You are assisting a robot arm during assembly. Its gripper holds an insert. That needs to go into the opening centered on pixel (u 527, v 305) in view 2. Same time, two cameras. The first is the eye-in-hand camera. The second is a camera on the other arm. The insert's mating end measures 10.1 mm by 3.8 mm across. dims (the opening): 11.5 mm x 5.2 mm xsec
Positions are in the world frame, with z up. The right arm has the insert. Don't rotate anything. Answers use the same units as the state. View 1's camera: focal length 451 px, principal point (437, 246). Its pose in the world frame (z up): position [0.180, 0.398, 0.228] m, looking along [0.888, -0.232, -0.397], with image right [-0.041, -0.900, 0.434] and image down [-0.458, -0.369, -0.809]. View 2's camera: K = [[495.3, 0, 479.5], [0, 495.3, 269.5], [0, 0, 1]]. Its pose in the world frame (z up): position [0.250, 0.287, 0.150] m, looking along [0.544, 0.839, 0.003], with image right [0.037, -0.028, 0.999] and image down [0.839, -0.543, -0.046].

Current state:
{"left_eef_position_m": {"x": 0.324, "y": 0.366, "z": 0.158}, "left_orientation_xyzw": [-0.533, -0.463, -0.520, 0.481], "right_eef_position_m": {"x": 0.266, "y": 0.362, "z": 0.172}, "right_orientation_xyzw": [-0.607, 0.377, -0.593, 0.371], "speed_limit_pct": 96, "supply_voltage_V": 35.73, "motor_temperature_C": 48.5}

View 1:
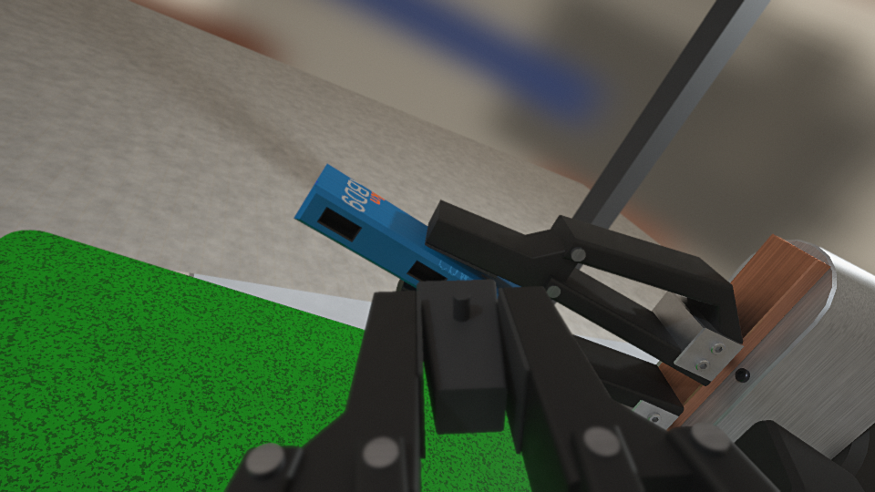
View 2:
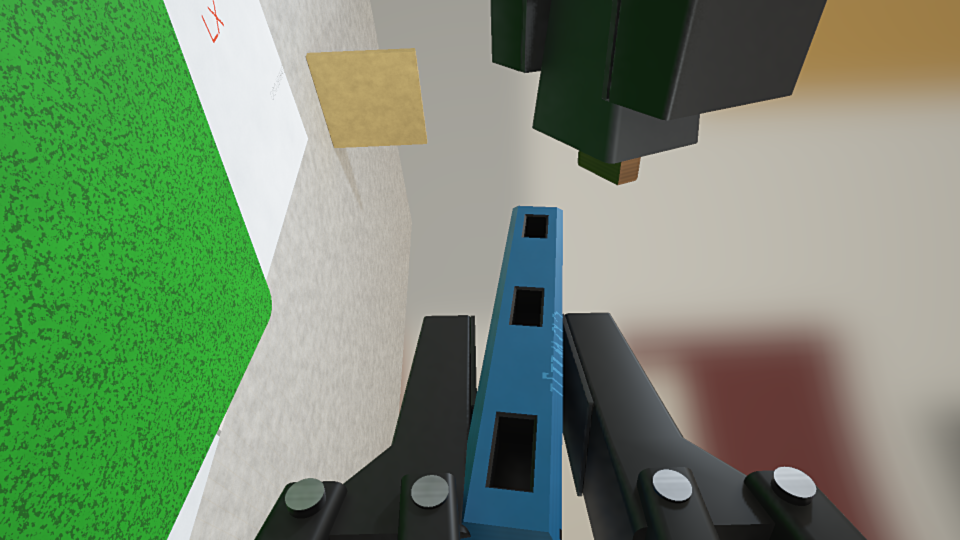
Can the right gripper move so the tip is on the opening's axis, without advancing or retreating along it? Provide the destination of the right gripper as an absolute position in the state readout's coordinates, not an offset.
{"x": 0.266, "y": 0.364, "z": 0.160}
